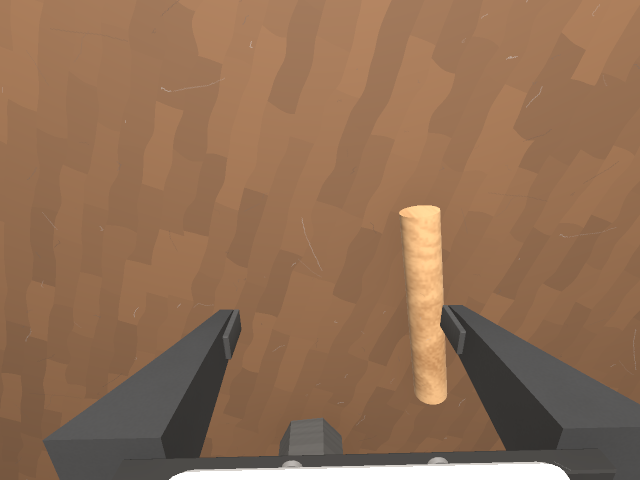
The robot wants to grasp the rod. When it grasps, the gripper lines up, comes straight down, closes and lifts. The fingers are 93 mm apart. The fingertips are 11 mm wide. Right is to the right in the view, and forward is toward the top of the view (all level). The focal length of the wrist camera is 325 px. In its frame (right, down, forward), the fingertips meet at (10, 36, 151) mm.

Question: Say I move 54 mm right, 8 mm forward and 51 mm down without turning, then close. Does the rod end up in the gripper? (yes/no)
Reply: yes

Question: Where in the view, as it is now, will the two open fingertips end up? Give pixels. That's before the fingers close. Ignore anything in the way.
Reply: (347, 258) and (500, 255)

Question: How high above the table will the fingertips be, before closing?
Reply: 3 mm

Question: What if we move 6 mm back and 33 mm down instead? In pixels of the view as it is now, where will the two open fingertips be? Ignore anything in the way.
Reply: (254, 294) and (418, 290)

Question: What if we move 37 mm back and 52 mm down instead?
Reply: (263, 320) and (404, 318)
